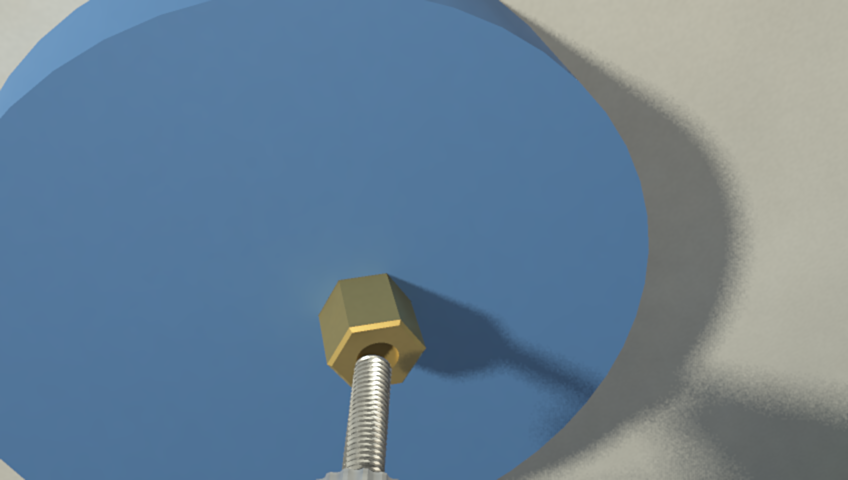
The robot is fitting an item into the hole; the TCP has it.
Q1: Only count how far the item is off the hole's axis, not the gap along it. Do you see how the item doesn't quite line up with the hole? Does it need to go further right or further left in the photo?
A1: It needs to go further right.
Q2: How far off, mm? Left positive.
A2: 0.7 mm
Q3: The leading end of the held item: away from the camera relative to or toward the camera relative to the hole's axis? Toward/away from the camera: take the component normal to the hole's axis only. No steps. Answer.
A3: toward
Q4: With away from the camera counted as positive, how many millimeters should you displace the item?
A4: 2.4 mm
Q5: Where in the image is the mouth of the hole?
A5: (377, 358)
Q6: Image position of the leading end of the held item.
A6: (373, 367)
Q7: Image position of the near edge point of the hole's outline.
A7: (374, 343)
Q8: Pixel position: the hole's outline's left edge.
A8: (356, 364)
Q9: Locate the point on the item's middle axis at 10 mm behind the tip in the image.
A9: (365, 443)
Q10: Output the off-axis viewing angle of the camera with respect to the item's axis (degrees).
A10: 45°
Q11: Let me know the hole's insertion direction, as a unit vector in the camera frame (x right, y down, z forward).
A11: [-0.22, -0.57, 0.79]
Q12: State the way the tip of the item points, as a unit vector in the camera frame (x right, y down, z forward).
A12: [0.02, -0.59, 0.81]
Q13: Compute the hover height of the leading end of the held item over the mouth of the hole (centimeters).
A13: 0.36 cm
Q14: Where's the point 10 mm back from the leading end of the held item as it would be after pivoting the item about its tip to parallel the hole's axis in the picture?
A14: (390, 441)
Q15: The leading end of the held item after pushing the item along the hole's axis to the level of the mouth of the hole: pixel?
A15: (367, 345)
